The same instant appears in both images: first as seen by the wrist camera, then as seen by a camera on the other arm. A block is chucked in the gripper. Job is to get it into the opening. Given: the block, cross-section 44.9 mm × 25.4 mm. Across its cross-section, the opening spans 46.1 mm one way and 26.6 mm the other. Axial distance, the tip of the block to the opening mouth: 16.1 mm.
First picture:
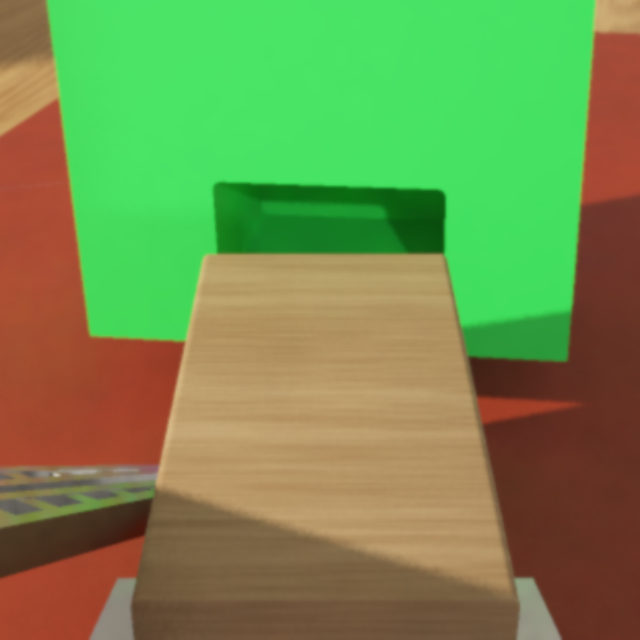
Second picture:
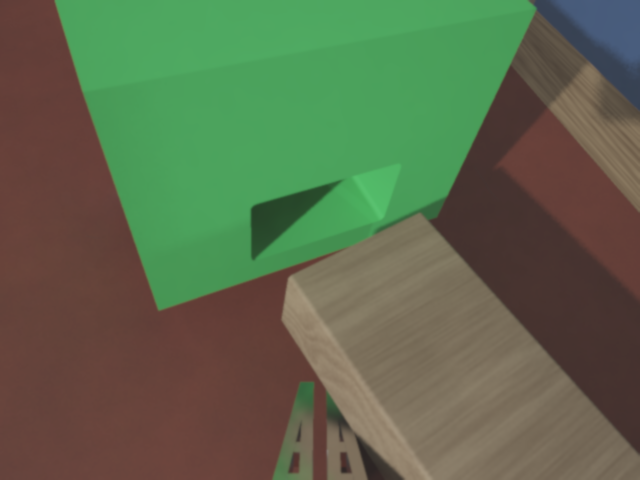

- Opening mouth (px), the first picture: (328, 247)
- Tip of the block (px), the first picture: (325, 314)
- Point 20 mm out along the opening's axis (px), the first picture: (313, 293)
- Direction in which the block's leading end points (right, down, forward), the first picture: [0.00, -0.45, 0.89]
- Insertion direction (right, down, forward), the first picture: [0.14, -0.43, 0.89]
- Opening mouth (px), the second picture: (325, 213)
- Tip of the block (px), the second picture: (351, 266)
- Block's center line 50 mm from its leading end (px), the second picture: (468, 419)
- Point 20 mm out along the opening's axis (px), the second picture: (356, 267)
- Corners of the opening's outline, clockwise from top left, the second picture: (250, 205), (402, 162), (383, 219), (251, 261)
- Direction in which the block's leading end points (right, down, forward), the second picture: [-0.55, -0.72, 0.42]
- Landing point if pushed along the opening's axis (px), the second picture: (327, 224)
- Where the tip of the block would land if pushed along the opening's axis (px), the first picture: (336, 275)
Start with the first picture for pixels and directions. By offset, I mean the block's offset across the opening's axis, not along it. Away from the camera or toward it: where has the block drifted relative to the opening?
Away from it
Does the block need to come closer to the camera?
Yes.
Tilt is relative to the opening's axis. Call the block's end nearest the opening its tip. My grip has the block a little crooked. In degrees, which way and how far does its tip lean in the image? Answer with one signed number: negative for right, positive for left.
8°
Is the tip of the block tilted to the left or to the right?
The tip is tilted to the left.
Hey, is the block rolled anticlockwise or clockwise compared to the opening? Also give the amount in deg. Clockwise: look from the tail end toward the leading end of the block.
Clockwise, 1 deg
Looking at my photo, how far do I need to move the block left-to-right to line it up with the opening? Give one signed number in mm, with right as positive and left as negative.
-3 mm
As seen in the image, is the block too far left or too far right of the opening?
Too far right
